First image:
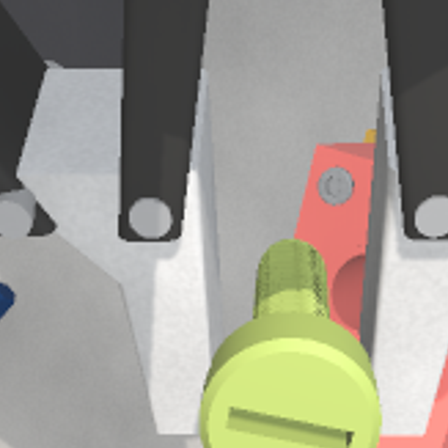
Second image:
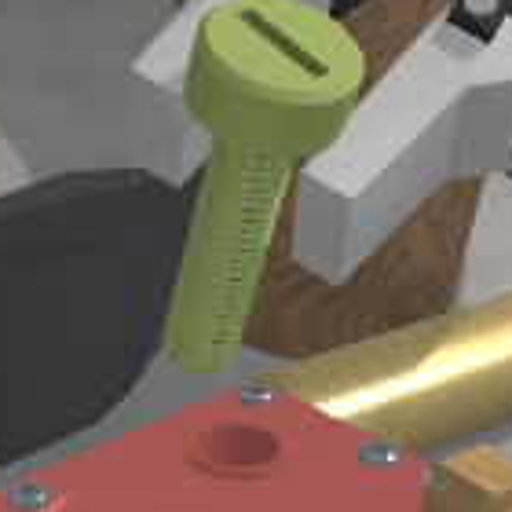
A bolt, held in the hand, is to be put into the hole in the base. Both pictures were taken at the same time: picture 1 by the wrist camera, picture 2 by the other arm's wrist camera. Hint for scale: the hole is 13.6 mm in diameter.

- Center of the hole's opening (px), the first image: (367, 293)
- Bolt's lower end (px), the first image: (291, 272)
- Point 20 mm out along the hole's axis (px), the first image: (336, 310)
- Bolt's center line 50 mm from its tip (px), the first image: (290, 399)
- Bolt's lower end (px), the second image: (198, 348)
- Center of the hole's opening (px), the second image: (237, 445)
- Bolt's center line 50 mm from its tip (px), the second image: (268, 95)
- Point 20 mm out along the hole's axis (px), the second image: (242, 330)
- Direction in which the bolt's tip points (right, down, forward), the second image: [-0.17, 0.65, 0.74]
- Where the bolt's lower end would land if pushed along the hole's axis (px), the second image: (196, 416)
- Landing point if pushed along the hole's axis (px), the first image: (313, 264)
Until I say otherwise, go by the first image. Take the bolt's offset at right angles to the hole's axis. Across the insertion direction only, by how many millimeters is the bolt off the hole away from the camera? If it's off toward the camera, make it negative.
+7.5 mm
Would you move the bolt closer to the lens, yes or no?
Yes
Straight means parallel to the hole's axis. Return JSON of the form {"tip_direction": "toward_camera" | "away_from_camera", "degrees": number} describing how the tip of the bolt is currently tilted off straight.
{"tip_direction": "away_from_camera", "degrees": 12}
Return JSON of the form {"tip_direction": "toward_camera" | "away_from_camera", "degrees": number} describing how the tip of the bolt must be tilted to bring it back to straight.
{"tip_direction": "toward_camera", "degrees": 12}
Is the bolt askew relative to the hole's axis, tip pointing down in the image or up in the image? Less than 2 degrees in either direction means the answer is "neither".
Up
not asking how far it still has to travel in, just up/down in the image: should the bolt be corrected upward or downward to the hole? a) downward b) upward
a
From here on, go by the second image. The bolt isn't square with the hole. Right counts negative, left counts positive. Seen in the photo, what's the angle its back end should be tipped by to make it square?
10°
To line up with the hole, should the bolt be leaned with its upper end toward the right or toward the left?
Its upper end should be leaned toward the left.
